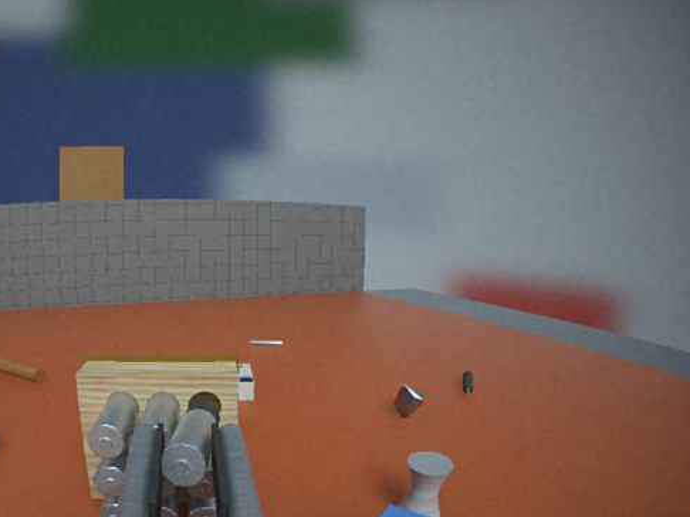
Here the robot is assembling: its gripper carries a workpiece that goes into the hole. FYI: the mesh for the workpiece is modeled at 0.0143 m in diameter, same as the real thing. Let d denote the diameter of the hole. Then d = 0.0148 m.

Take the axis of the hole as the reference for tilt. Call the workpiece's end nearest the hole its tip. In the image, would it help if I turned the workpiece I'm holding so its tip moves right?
No
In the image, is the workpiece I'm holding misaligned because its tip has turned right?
Yes
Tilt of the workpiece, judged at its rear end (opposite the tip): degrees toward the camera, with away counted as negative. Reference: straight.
8°
